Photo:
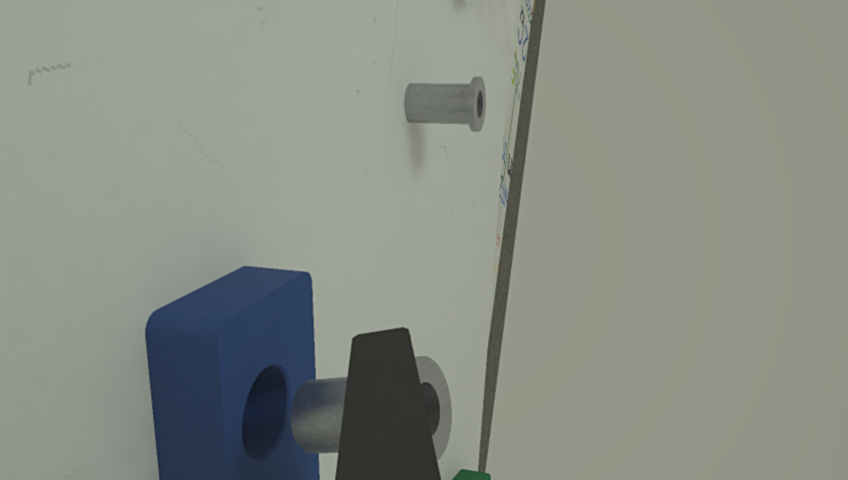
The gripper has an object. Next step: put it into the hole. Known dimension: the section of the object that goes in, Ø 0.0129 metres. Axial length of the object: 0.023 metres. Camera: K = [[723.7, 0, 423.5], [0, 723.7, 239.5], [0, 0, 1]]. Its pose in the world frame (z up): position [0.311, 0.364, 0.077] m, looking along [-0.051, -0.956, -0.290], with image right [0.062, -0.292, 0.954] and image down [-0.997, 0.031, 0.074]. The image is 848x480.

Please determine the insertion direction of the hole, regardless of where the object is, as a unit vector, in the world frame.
[0.00, 0.00, -1.00]
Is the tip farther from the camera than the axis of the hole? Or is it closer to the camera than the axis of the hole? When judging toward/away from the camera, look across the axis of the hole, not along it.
farther
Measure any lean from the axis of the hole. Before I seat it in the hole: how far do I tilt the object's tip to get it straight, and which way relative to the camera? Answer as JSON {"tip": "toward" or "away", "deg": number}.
{"tip": "toward", "deg": 15}
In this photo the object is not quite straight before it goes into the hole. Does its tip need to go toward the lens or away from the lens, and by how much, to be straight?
Toward the lens, 15°
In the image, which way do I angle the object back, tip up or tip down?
Tip up
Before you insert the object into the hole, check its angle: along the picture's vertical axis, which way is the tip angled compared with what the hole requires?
Down
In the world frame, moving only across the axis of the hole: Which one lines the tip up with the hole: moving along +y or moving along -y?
+y
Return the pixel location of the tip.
[313, 416]
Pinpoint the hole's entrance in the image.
[267, 412]
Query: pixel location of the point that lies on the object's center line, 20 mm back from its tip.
[409, 410]
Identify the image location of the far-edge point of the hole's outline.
[287, 415]
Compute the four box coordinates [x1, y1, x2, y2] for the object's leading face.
[290, 379, 335, 453]
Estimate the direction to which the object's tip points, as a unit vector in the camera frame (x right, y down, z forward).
[-0.87, 0.16, 0.47]
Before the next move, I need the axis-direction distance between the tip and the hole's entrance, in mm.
8.7 mm
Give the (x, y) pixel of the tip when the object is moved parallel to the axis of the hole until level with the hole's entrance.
[270, 409]
